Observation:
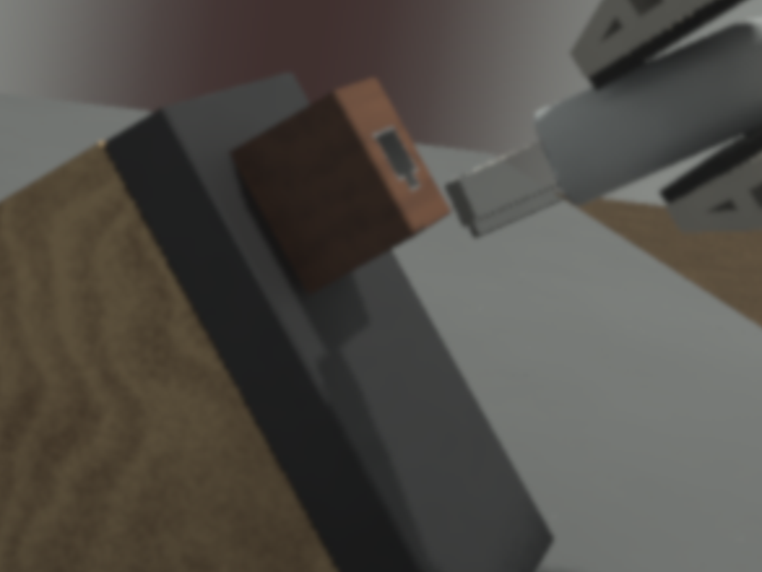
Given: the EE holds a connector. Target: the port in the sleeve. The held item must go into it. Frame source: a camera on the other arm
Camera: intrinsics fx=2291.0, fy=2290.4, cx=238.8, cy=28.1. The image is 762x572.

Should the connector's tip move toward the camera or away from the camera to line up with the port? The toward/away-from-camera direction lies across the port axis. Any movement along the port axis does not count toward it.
away
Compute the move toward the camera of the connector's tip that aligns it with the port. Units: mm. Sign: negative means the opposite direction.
-9.9
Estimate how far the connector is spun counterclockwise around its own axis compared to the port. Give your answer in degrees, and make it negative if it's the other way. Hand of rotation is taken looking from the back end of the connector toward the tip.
0.0
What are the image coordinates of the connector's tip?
(460, 201)
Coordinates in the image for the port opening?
(395, 152)
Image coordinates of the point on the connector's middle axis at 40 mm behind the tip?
(720, 86)
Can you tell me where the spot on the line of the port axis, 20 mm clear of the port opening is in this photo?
(511, 87)
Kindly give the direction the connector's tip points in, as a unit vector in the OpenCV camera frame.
[-0.87, 0.42, 0.27]
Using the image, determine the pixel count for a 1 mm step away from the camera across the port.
1.7
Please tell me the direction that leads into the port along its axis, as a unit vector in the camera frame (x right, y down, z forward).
[-0.82, 0.49, 0.29]
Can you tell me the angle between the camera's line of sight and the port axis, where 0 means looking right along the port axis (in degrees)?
75.2°
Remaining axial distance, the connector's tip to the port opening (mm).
7.3 mm
